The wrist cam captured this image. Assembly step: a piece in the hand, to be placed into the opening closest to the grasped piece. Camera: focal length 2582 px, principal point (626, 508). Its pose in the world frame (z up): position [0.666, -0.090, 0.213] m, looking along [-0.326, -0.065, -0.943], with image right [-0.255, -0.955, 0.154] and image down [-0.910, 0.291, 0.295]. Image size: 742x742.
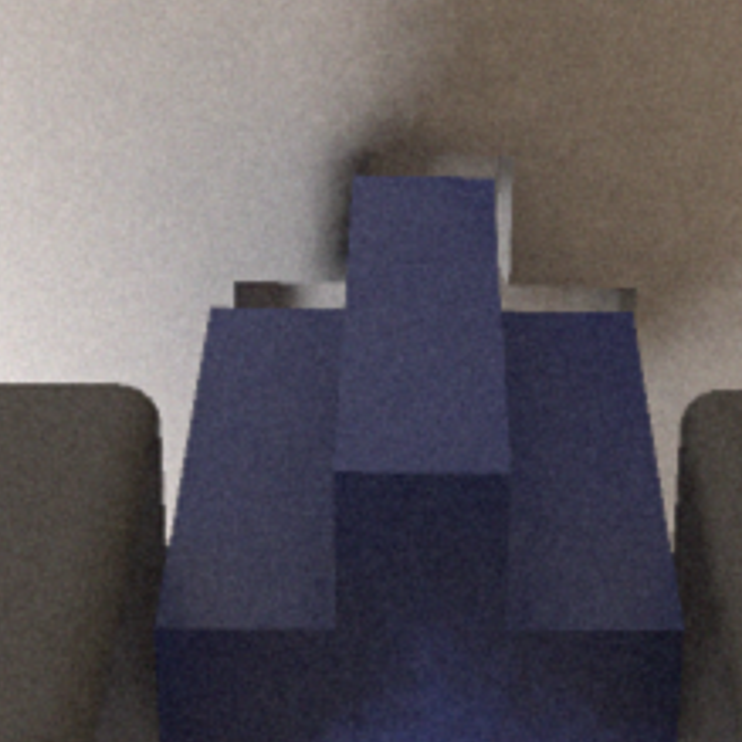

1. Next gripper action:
Swing the piece's back end 5° right and 12° up in the image, pivoting on its leading end. Shift the piece 2 mm right and 2 mm down in the image. Then push it straight in.

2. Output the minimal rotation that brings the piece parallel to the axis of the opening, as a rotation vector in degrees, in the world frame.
[8, 10, 0]

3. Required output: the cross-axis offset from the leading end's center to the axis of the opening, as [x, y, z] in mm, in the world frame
[-2.4, -1.2, 0.0]

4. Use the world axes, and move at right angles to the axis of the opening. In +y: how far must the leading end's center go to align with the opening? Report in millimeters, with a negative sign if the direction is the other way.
-1

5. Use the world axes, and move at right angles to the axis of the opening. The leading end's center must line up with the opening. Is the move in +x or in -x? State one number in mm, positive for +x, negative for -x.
-2

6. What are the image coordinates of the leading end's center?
(422, 370)

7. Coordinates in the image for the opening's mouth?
(436, 353)

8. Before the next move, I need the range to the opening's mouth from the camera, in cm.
15.7 cm

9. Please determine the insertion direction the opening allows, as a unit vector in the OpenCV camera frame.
[-0.15, -0.29, 0.94]

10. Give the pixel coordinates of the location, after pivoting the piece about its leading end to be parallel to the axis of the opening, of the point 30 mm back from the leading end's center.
(475, 534)

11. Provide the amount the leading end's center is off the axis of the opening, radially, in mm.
3 mm

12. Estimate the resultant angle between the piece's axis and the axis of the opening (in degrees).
13°
